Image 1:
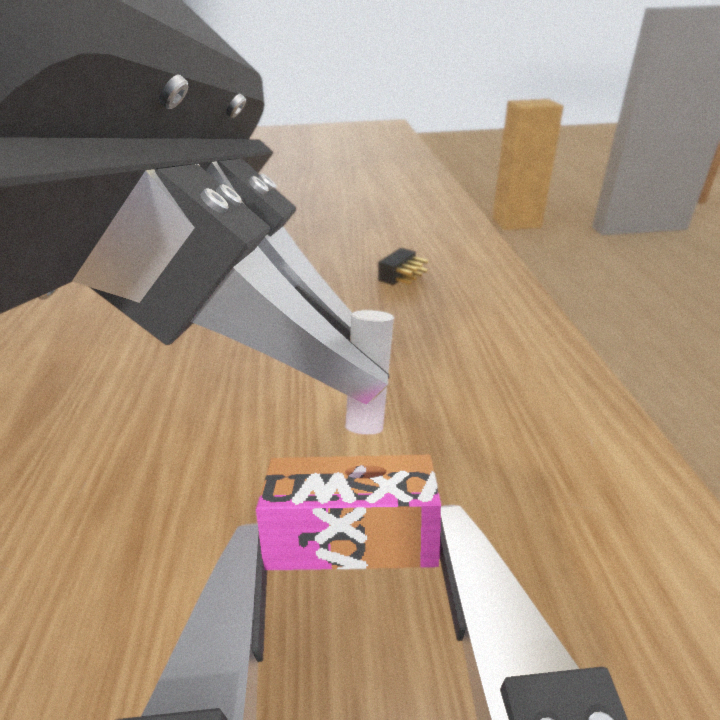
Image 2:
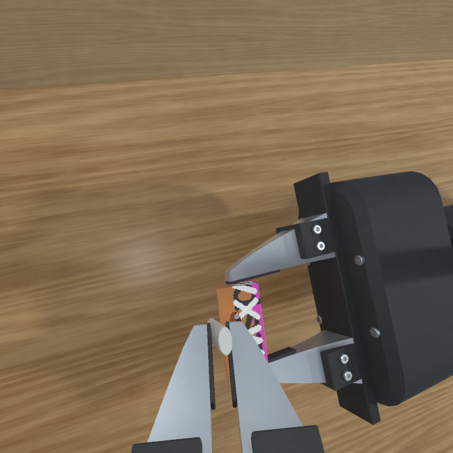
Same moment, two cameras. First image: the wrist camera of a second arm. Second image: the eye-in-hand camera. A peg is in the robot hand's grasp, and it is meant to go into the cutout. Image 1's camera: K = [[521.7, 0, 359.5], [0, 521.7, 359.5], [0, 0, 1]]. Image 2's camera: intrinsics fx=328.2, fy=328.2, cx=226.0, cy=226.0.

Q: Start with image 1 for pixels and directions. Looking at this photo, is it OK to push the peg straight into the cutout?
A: Not yet. Swing the peg's tail end 5 deg left and 9 deg away from the camera, pivoting on its leading end. Twist it 3 deg counterclockwise, as seen from its tail end. Shift the peg 10 mm towards the camera. Then guide it straight in.
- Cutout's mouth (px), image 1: (365, 471)
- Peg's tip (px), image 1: (364, 428)
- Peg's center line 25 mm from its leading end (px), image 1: (371, 333)
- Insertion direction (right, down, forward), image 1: [0.03, 0.92, 0.39]
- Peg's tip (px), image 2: (211, 329)
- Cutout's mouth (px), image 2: (235, 322)
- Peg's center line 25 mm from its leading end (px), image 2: (223, 339)
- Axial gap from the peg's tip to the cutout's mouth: 5 mm
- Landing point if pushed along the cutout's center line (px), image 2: (211, 326)
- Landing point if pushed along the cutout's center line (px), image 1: (364, 447)

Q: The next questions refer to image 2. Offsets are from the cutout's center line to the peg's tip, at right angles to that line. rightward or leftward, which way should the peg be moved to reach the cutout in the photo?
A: rightward

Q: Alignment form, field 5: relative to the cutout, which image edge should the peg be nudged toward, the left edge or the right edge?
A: Right edge
